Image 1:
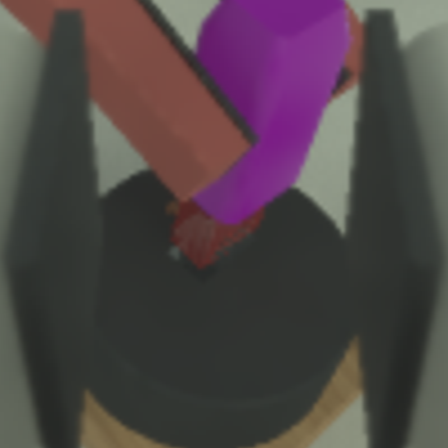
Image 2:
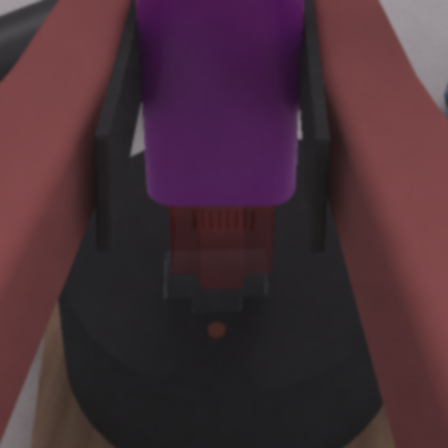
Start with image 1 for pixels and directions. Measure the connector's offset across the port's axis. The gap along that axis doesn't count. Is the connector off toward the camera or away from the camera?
toward the camera
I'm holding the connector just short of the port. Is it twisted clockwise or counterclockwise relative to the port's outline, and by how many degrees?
Clockwise, 2 degrees.
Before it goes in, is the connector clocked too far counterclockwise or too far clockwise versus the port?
clockwise
